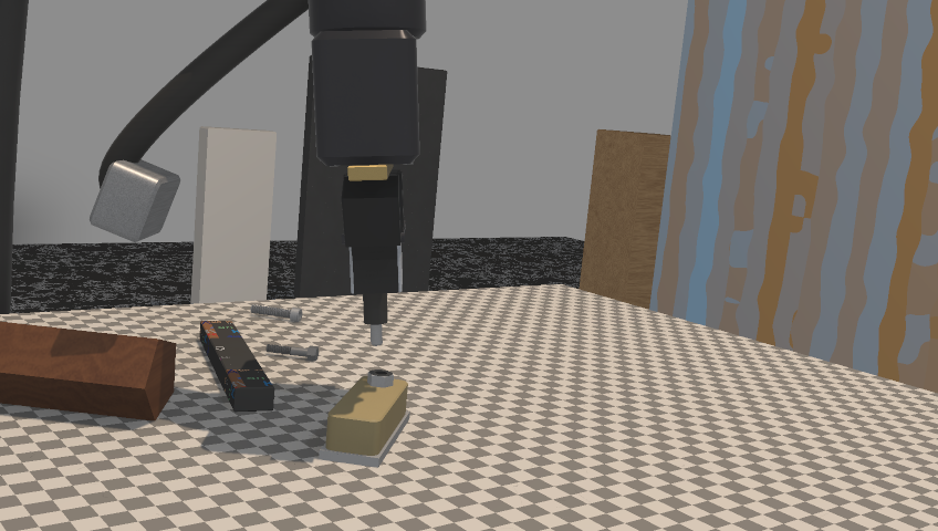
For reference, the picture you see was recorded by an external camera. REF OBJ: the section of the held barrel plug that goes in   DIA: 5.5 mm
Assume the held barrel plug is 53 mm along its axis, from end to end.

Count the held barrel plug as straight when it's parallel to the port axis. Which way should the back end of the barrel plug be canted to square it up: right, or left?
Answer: It should be canted right.
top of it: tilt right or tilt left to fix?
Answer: right
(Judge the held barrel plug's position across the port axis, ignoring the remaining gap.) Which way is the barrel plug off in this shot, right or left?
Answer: It's off to the left.
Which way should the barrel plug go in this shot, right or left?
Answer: It should go right.
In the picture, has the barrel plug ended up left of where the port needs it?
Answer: Yes
